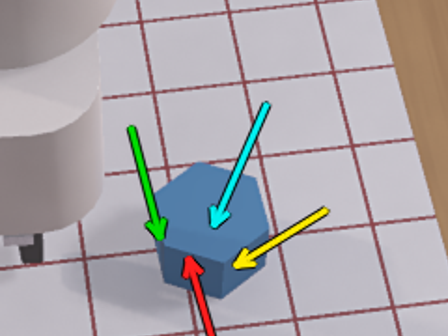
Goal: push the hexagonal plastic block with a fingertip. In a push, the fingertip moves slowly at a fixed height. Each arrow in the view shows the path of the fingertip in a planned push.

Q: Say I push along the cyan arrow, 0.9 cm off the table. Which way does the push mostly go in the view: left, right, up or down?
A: down

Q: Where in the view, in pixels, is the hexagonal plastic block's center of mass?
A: (209, 230)

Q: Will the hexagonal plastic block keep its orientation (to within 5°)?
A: Yes
